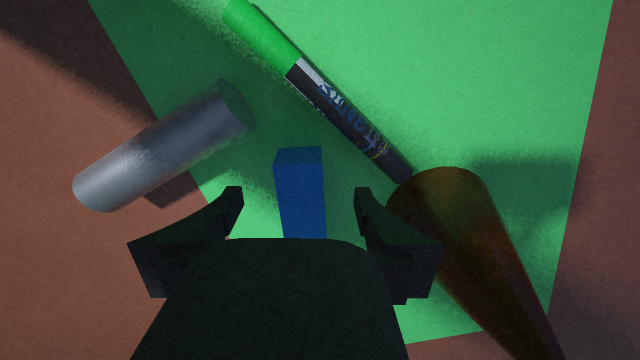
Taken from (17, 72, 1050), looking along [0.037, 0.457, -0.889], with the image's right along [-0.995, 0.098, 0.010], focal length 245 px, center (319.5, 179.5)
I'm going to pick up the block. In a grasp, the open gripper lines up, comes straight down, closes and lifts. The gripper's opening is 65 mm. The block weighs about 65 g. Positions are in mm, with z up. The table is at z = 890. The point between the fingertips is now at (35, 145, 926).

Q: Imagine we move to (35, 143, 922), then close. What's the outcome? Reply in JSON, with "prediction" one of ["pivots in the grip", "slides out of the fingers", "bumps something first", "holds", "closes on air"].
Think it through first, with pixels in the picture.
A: Open fingertips: (244, 189) and (353, 190)
Their height above the table: 32 mm
Way in: clear.
Between the pads: nothing. They close 2 mm short of it.
Answer: {"prediction": "closes on air"}

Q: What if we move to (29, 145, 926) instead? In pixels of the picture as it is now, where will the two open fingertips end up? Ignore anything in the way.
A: (254, 194) and (364, 195)

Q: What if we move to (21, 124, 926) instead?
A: (258, 159) and (377, 160)
